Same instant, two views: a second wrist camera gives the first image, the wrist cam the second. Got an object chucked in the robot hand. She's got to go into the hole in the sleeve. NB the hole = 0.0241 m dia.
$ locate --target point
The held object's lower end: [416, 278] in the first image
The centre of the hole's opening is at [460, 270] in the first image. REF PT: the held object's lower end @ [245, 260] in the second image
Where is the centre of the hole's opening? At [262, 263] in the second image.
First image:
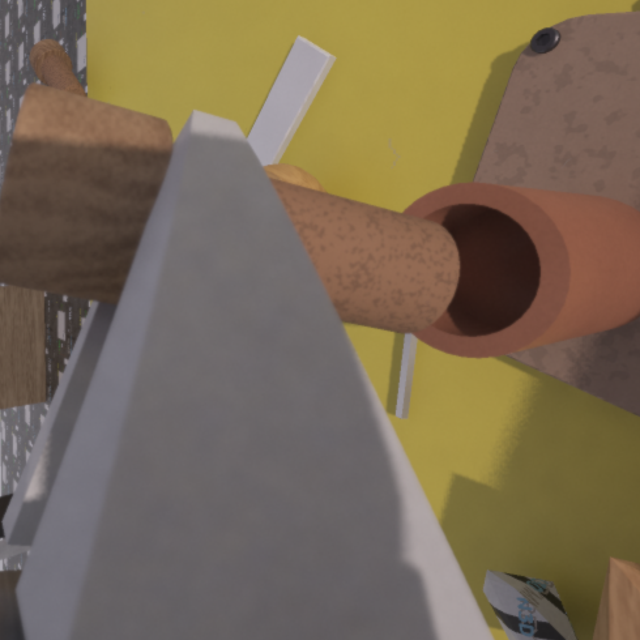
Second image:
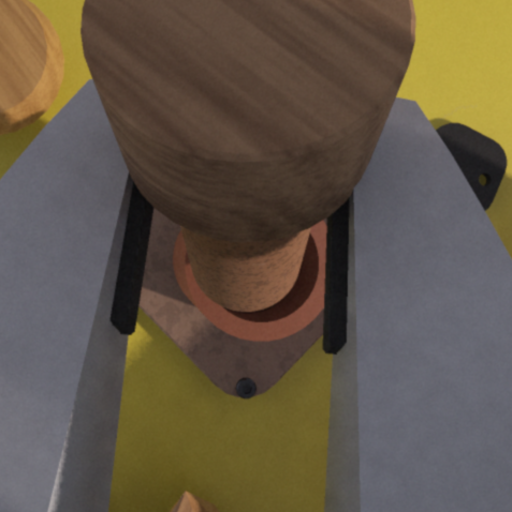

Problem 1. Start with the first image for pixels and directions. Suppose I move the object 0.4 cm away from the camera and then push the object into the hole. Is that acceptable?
No. That move goes the wrong way. Swing the object's rear end 14° down in the image and 16° toward the camera, pivoting on its tip. Shift the object 0.4 cm toward the camera. Then push it straight in.
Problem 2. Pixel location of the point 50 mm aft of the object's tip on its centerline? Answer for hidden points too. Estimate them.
[158, 217]
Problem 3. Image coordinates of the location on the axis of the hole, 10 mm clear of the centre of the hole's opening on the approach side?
[429, 272]
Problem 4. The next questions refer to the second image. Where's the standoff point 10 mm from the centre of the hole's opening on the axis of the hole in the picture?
[272, 264]
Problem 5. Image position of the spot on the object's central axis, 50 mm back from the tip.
[246, 136]
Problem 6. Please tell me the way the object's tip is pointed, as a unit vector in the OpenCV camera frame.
[0.03, 0.40, 0.92]
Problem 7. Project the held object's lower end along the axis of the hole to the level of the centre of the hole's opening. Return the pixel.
[240, 259]
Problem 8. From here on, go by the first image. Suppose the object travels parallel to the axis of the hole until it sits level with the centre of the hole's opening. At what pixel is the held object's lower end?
[436, 276]
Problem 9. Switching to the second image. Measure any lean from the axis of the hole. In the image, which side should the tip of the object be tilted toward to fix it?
Left
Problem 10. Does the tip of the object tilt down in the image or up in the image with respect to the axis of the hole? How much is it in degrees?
down, 19°
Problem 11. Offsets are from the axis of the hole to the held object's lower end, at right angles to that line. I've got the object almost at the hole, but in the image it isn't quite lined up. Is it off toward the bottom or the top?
top
